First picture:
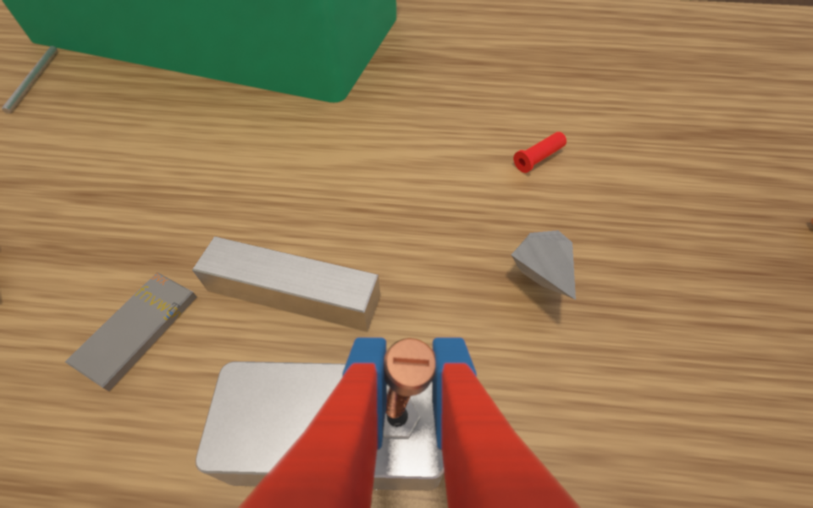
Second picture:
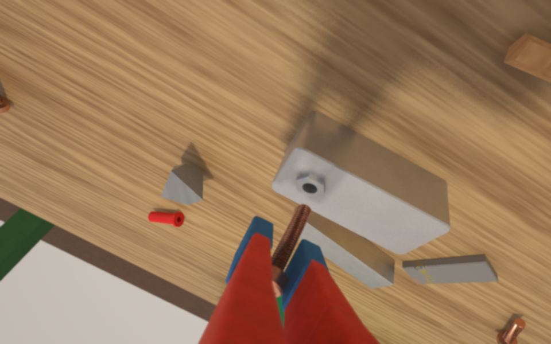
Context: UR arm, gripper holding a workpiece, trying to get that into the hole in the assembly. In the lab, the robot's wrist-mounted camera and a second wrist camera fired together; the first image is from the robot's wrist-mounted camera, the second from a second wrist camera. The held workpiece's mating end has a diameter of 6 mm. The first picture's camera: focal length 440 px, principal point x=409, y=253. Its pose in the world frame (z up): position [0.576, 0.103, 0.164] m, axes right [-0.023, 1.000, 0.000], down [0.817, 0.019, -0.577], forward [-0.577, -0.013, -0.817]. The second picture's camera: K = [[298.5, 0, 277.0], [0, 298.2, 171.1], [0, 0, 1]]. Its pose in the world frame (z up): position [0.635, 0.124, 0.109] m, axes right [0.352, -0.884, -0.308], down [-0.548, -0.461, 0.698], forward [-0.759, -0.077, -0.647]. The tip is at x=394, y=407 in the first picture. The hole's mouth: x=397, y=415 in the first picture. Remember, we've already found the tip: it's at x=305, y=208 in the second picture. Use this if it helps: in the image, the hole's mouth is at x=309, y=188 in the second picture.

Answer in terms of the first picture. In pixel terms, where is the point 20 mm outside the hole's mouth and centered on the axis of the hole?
x=395, y=394
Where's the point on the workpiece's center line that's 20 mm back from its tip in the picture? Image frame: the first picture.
x=402, y=384
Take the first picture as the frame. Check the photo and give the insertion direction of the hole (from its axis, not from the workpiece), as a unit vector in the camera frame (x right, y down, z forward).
[0.00, 0.58, 0.82]
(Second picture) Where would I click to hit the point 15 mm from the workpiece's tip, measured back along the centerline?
x=290, y=237
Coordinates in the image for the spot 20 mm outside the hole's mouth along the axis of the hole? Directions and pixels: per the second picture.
x=297, y=227
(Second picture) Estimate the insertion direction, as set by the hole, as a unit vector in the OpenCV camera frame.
[0.31, -0.70, 0.65]
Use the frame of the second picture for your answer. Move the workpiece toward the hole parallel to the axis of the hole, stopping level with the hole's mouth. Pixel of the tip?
x=311, y=188
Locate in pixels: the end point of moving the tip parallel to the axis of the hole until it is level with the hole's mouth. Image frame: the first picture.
x=395, y=418
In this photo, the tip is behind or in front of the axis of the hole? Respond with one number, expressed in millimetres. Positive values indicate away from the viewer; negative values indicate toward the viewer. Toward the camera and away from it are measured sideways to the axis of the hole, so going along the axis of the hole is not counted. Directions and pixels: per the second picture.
-0.5
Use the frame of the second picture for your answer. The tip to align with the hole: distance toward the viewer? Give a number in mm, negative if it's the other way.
-0.5
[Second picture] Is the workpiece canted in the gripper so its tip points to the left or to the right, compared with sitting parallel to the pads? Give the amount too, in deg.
7° right
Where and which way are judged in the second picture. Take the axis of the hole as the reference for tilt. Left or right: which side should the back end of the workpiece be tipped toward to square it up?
Right
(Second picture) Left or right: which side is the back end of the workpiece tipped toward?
Left
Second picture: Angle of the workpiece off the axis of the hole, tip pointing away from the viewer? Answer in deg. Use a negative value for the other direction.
3
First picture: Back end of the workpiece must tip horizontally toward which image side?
Left
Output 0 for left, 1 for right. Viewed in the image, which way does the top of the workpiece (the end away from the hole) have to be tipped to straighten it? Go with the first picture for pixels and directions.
0
